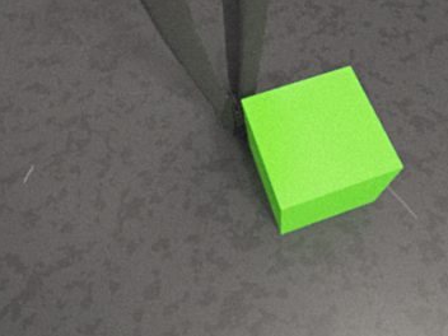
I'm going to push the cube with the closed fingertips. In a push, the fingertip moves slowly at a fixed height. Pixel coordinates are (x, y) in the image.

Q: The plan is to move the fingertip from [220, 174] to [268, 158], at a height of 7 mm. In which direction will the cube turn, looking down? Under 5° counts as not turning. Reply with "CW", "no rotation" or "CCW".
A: CW
